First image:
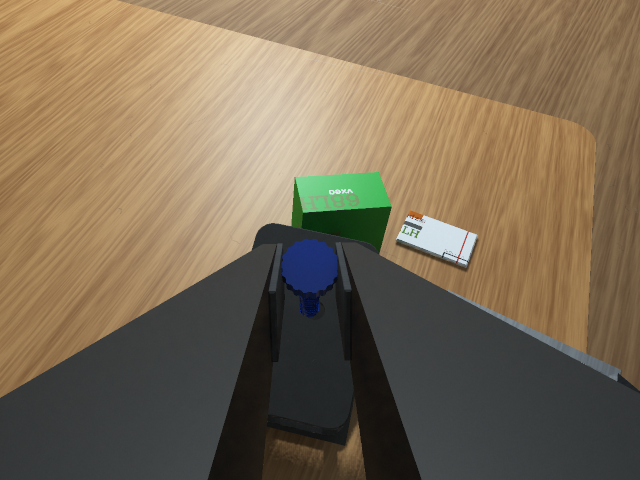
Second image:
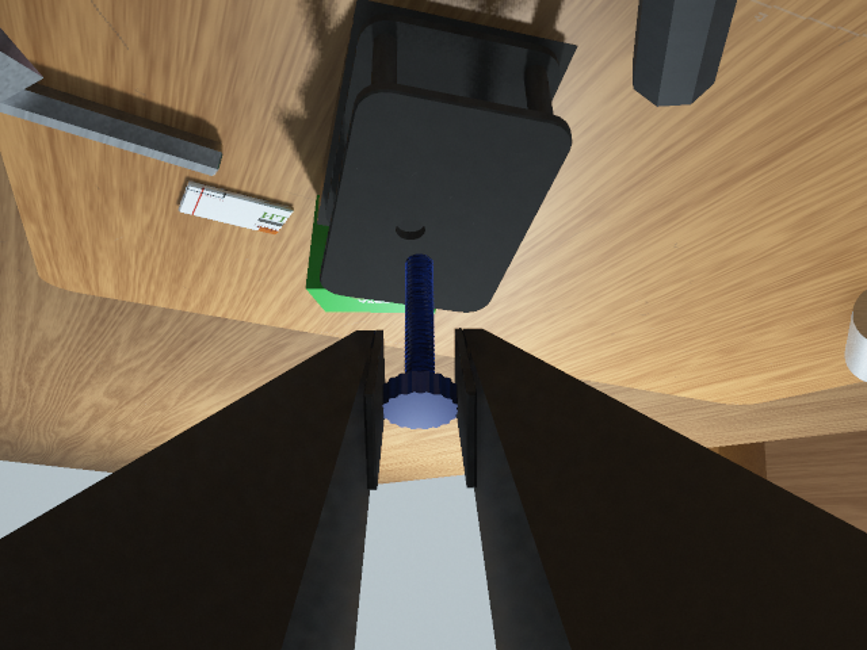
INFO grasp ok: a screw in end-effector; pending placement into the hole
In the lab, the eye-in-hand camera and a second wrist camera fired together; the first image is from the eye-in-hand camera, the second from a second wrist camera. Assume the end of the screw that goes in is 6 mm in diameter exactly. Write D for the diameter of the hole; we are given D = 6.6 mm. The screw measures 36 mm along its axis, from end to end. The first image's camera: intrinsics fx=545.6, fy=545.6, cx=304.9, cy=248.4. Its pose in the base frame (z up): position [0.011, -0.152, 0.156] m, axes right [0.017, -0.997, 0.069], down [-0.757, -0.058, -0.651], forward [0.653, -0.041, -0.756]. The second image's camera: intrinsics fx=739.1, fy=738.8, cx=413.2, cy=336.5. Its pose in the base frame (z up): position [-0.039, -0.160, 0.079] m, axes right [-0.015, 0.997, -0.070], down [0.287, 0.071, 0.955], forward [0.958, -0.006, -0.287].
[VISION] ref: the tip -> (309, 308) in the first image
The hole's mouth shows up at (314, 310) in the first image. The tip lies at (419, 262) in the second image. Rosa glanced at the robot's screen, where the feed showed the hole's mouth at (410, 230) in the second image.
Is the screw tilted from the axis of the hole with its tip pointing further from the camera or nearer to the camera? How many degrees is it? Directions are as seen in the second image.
0 deg
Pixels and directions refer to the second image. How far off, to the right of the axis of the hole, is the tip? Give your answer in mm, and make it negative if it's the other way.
2
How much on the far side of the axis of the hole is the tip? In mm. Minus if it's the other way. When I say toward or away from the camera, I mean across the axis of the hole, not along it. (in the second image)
-3
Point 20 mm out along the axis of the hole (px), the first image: (315, 290)
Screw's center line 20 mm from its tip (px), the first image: (309, 286)
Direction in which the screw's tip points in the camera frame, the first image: [0.00, 0.39, 0.92]
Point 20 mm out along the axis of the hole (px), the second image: (410, 301)
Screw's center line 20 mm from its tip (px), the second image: (419, 340)
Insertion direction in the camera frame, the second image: [0.00, -0.83, 0.56]
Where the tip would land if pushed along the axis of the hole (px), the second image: (418, 220)
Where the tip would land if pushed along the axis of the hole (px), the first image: (309, 319)
